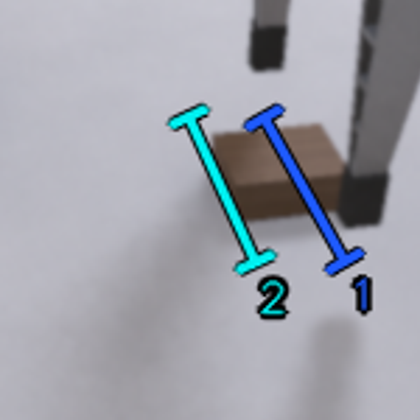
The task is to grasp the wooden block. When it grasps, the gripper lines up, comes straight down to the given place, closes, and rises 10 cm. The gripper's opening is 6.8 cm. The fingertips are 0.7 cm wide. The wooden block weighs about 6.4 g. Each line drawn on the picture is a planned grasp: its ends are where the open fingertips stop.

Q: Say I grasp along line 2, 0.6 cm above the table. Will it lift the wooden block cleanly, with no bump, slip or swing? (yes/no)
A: yes
